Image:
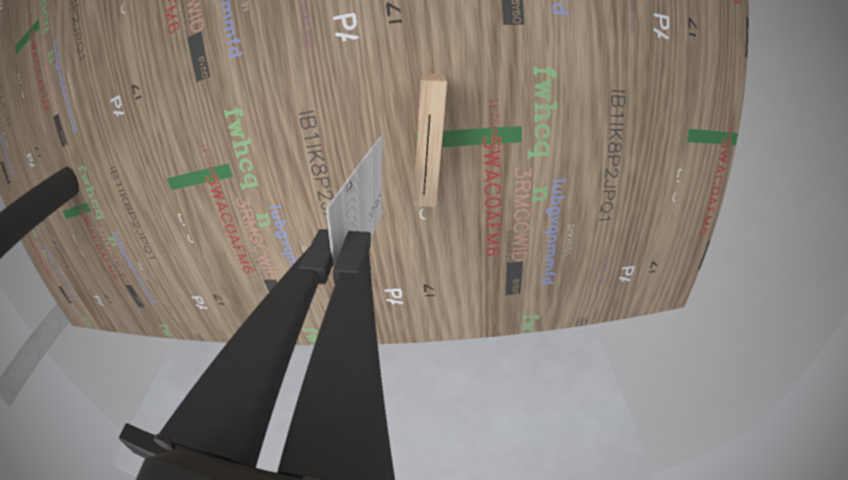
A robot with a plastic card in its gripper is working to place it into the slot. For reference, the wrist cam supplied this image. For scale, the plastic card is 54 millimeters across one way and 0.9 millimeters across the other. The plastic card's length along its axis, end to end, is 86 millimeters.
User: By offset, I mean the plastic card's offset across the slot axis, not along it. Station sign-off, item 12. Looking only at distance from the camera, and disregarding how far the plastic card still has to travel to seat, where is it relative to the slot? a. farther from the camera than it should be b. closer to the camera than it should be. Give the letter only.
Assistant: a
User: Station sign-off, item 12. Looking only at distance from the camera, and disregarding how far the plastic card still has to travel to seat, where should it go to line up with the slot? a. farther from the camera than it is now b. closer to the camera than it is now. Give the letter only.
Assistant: b
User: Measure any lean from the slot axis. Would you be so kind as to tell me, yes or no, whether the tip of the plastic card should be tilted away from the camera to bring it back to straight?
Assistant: Yes
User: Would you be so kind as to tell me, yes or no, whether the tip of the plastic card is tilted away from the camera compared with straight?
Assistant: No
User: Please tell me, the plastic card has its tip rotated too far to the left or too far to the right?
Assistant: Too far to the right.
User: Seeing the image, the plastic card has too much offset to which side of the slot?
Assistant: The left
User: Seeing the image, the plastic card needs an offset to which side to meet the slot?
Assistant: The right
